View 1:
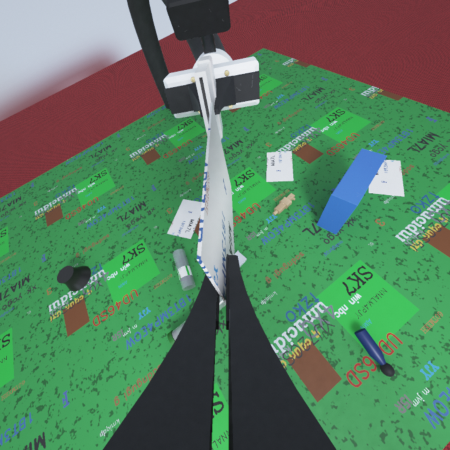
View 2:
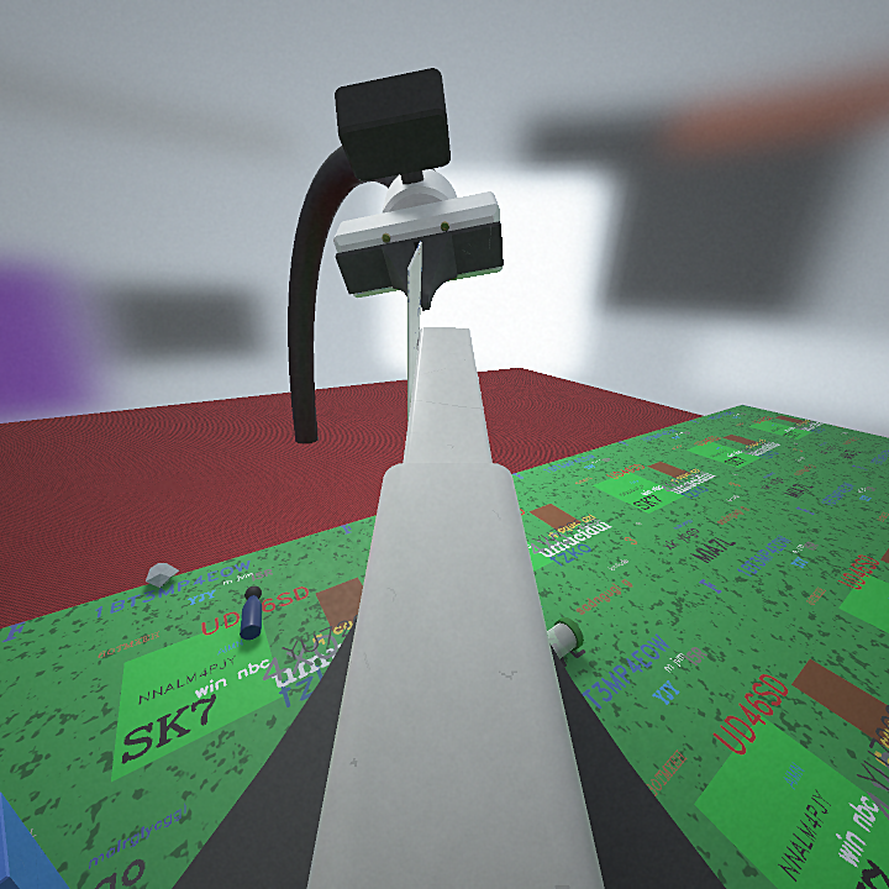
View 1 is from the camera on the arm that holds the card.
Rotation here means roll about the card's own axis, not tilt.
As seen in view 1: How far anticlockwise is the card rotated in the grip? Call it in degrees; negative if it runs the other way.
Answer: +13

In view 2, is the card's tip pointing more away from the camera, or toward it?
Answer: Toward
